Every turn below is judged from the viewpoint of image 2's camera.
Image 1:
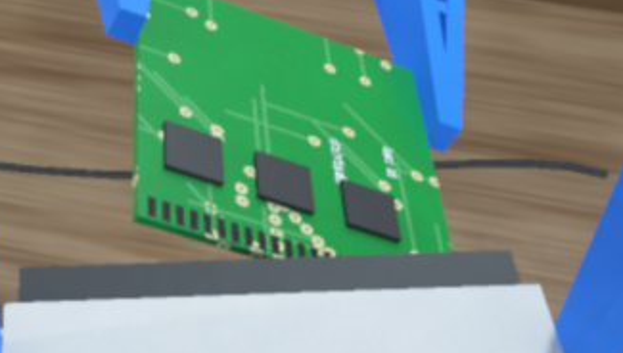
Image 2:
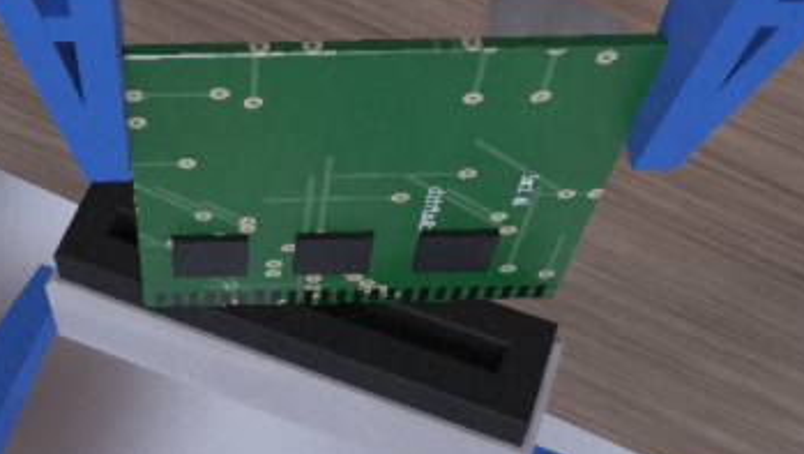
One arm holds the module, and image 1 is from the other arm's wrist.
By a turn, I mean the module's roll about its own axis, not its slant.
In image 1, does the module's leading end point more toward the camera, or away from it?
toward

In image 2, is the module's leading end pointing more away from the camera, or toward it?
away
